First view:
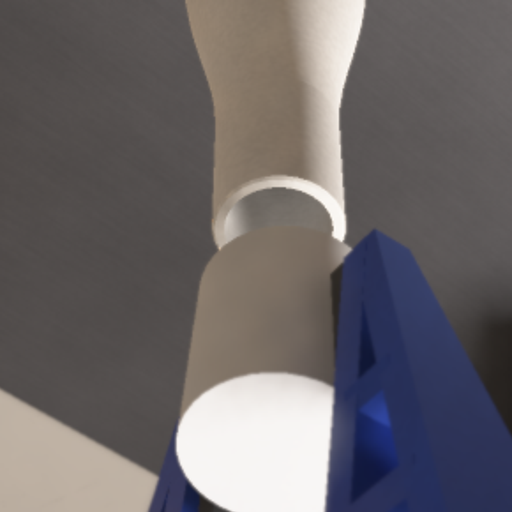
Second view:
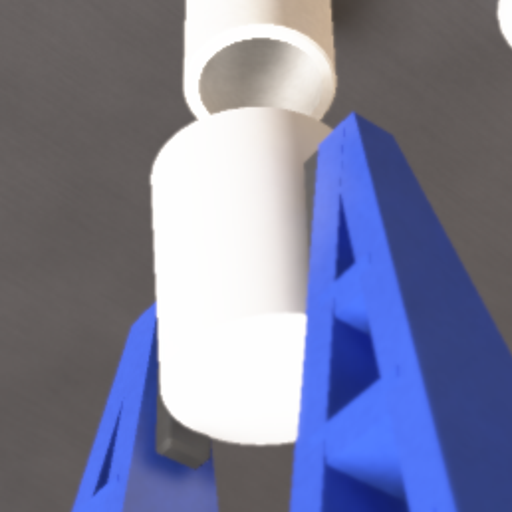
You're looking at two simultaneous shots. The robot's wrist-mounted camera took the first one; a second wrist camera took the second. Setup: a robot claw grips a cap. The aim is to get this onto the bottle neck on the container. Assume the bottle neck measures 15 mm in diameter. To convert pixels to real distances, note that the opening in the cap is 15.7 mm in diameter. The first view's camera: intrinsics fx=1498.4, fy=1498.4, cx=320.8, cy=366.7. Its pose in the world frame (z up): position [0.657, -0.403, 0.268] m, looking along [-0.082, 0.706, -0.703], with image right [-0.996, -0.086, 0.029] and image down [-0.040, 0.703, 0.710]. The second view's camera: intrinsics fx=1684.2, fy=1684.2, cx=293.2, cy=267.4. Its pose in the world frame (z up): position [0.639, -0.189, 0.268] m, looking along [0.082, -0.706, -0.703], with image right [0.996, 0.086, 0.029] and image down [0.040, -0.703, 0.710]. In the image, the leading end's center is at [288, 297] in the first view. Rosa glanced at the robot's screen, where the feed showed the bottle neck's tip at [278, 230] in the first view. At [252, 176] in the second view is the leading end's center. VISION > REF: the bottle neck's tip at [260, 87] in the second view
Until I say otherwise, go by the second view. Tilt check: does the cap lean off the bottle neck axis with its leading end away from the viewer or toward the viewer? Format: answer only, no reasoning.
toward

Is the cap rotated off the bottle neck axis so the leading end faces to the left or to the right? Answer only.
left

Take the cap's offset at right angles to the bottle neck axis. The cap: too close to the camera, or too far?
Too far

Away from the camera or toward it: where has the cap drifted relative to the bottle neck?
Away from it

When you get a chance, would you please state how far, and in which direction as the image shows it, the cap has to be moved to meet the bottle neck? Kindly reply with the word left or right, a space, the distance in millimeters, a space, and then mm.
right 1 mm

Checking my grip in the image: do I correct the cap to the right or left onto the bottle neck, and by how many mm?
Right, 1 mm
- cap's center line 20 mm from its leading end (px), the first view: [278, 423]
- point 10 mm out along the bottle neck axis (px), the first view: [279, 290]
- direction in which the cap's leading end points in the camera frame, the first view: [0.03, -0.64, 0.77]
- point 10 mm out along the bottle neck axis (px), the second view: [262, 154]
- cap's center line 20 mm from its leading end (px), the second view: [269, 346]
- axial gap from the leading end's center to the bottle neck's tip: 12 mm
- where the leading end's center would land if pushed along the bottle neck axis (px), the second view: [251, 93]
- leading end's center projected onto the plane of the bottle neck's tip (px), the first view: [286, 224]
